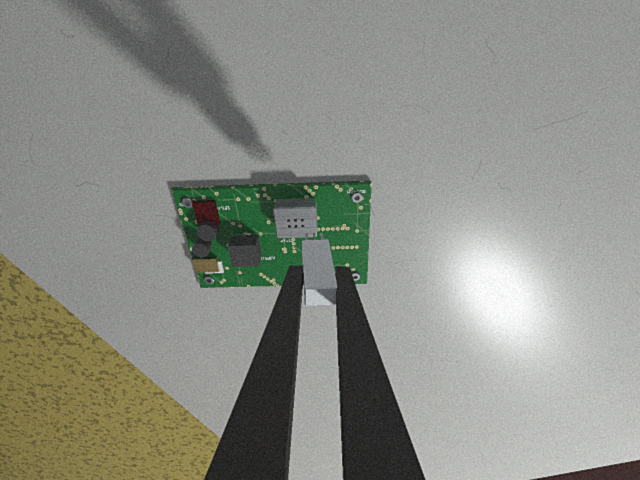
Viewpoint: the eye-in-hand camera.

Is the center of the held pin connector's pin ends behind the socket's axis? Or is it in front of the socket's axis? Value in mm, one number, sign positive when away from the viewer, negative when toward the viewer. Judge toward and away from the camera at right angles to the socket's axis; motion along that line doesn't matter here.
-1
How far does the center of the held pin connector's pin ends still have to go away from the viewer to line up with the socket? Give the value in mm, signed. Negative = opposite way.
+1
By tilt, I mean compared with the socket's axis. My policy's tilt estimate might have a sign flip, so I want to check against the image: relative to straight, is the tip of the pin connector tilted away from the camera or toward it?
The tip is tilted away from the camera.
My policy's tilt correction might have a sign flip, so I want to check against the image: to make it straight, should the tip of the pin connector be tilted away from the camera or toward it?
The tip should be tilted toward the camera.
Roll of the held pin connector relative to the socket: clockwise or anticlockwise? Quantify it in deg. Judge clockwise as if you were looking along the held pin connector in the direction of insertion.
Clockwise, 3°
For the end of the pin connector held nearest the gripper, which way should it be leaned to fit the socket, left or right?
left
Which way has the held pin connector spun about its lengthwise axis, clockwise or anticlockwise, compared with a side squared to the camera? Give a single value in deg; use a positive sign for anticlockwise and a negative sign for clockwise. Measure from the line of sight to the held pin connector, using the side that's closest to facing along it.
-6
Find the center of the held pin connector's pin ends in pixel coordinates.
[313, 237]
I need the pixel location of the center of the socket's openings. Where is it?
[295, 223]
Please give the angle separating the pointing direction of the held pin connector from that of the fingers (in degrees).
5°
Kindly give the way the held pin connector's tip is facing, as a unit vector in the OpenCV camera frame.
[-0.08, -0.51, 0.85]
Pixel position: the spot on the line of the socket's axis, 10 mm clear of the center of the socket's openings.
[293, 237]
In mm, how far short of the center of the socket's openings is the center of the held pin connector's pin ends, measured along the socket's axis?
11 mm
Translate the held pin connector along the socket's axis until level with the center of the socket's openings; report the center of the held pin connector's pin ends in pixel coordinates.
[314, 222]
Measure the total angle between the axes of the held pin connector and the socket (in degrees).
5°
